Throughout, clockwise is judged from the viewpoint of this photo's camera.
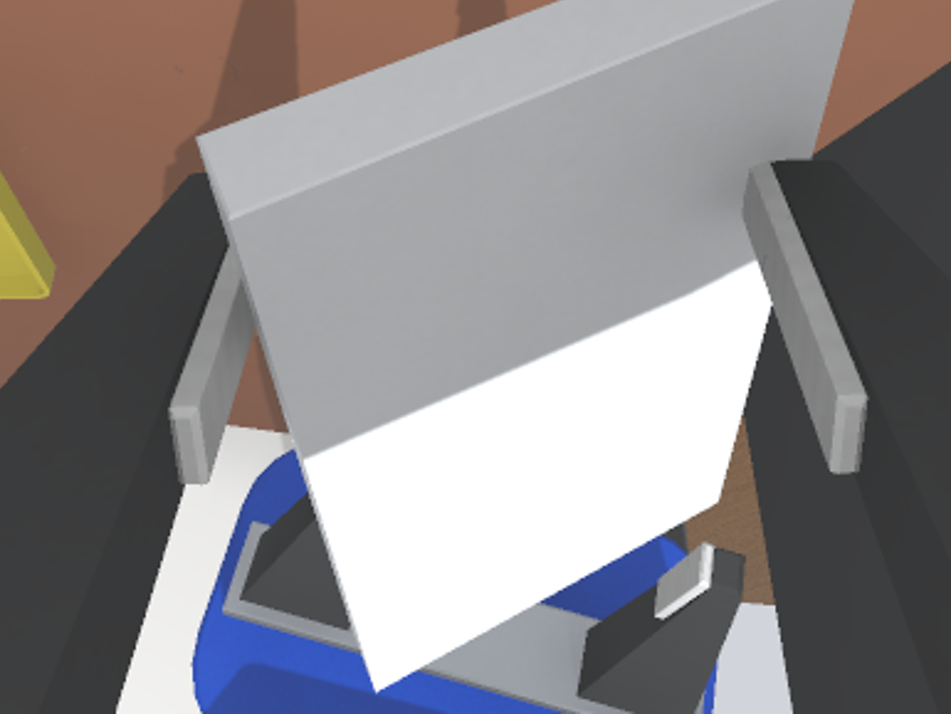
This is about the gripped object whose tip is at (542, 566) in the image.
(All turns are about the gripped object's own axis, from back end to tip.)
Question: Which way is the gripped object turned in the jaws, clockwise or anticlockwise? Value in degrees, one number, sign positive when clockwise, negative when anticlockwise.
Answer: -26
